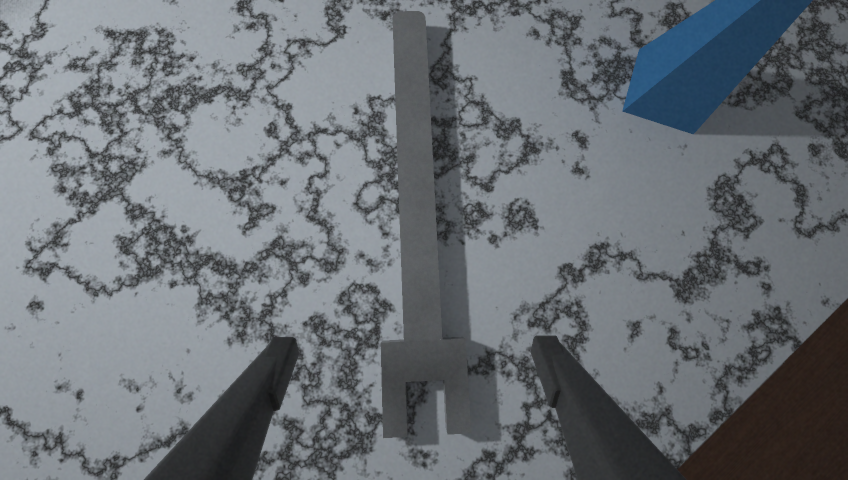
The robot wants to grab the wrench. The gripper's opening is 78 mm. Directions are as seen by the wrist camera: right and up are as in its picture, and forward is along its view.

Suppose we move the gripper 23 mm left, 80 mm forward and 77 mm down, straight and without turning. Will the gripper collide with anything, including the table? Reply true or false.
false

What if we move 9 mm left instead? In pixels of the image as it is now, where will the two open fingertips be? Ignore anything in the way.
(271, 345) and (505, 344)

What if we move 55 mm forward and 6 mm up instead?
(336, 300) and (498, 299)

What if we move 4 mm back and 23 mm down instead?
(293, 421) and (535, 419)

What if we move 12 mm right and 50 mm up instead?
(333, 195) and (566, 196)

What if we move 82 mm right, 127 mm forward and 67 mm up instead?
(483, 191) and (598, 191)

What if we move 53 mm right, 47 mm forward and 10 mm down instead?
(447, 338) and (616, 336)

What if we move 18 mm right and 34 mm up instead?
(352, 241) and (584, 241)
